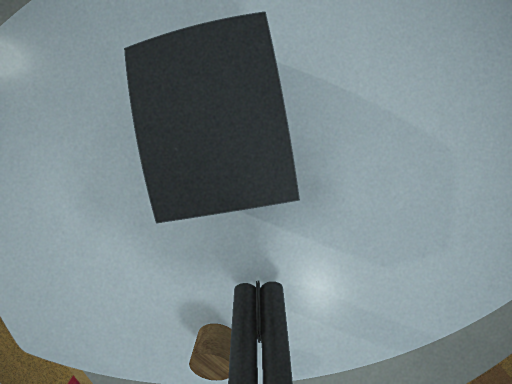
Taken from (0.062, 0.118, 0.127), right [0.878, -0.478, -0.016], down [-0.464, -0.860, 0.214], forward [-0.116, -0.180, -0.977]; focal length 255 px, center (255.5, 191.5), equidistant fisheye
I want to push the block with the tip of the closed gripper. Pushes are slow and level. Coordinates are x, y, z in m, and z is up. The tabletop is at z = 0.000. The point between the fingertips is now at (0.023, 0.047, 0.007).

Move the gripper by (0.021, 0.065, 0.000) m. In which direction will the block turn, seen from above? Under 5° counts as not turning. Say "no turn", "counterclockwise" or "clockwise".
no turn

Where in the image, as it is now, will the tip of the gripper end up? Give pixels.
(232, 166)

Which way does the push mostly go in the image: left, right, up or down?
up

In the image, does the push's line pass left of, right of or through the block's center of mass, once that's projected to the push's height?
Through it
